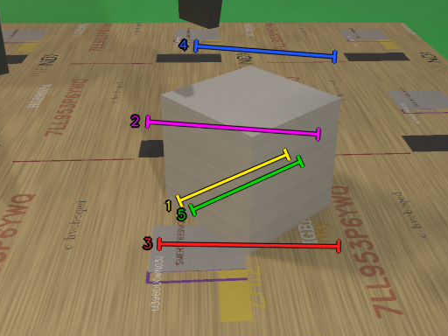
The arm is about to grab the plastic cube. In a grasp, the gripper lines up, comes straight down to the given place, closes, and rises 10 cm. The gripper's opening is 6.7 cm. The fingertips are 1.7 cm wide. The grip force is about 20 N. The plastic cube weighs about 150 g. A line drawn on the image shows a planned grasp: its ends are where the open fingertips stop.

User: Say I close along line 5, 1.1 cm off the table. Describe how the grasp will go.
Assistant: It's held firmly, and lifts cleanly.
